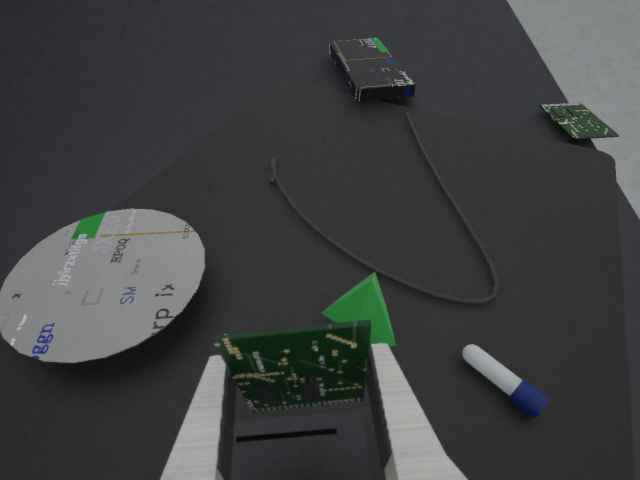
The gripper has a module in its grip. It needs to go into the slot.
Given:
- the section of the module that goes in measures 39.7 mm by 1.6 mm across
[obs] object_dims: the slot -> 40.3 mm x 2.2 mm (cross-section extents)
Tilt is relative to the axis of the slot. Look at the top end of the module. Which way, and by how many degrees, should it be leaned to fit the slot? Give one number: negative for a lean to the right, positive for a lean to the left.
-4°
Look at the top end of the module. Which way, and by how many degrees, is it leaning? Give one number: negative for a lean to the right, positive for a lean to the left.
+4°
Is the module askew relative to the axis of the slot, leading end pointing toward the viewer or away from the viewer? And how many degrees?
away, 3°
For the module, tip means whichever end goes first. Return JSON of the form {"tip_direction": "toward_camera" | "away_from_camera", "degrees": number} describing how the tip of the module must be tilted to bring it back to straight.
{"tip_direction": "toward_camera", "degrees": 3}
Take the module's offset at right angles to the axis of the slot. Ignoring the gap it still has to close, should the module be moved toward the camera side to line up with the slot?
Yes
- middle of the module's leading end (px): x=307, y=404
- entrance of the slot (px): x=286, y=435
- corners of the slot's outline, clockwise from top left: x=236, y=436, x=336, y=428, x=336, y=433, x=235, y=442
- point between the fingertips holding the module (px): x=300, y=358
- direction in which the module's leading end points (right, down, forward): [0.05, 0.64, 0.76]
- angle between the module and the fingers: 87°
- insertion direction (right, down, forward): [-0.01, 0.69, 0.72]
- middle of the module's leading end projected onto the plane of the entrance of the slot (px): x=308, y=429
